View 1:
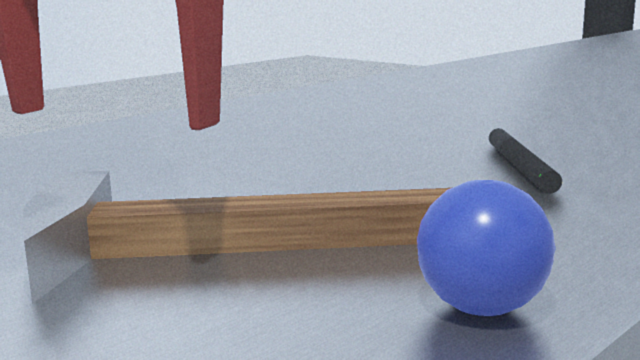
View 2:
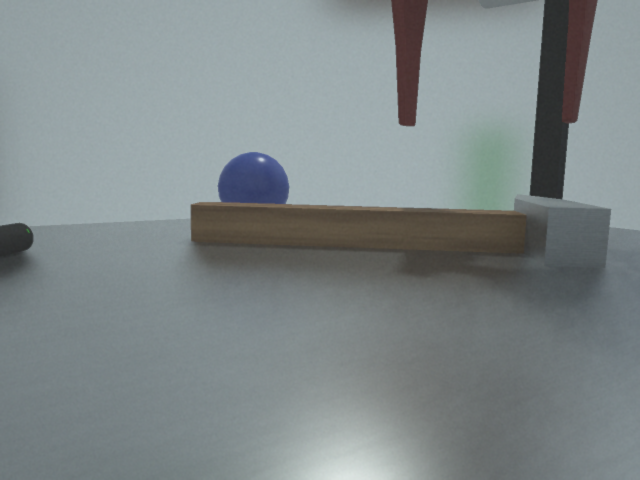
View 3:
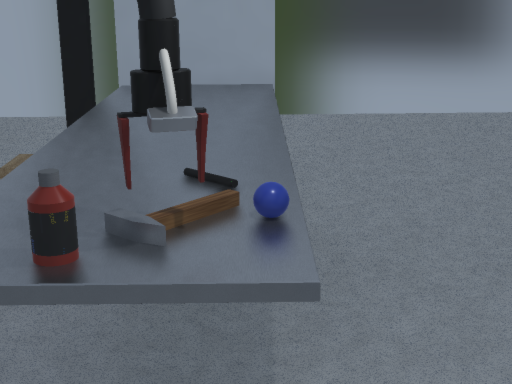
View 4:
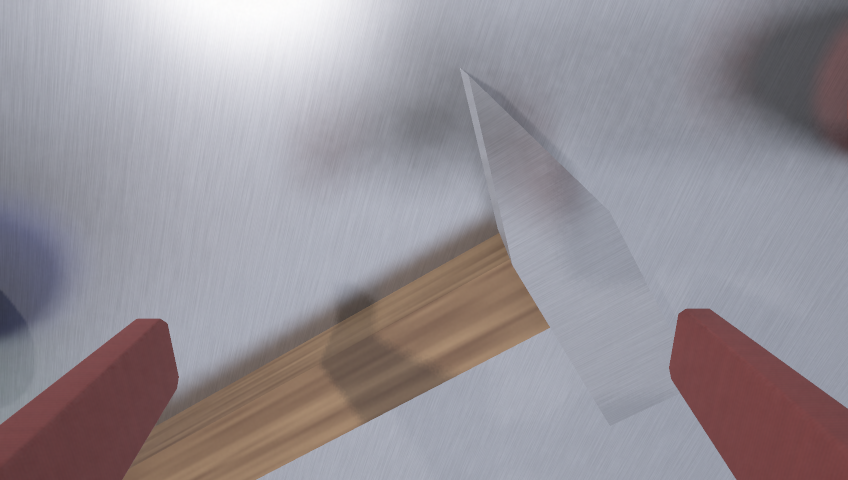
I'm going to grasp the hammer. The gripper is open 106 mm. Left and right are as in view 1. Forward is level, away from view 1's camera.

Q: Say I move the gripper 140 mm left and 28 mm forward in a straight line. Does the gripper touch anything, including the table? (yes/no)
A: yes
